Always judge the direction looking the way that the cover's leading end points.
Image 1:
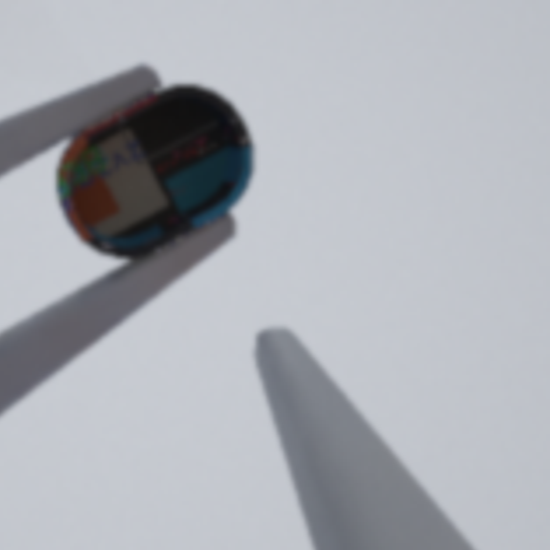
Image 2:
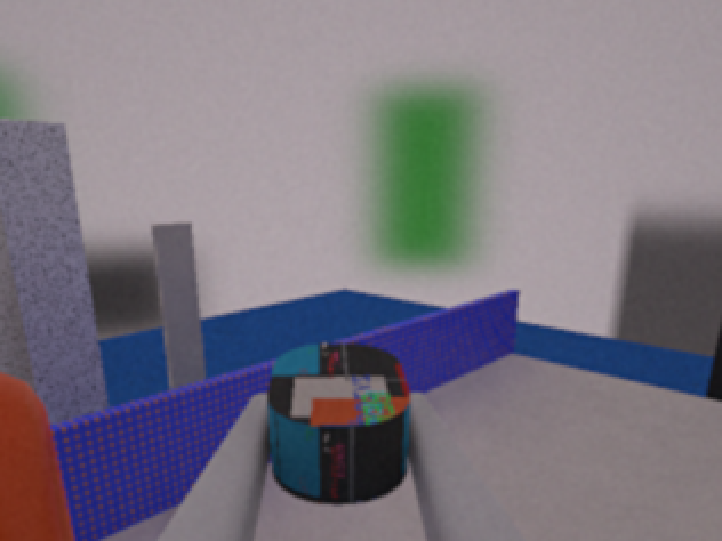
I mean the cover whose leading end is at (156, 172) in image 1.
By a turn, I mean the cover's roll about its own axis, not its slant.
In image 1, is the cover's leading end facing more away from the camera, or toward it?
toward

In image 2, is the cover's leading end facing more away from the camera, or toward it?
away

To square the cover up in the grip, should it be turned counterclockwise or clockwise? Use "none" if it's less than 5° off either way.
none
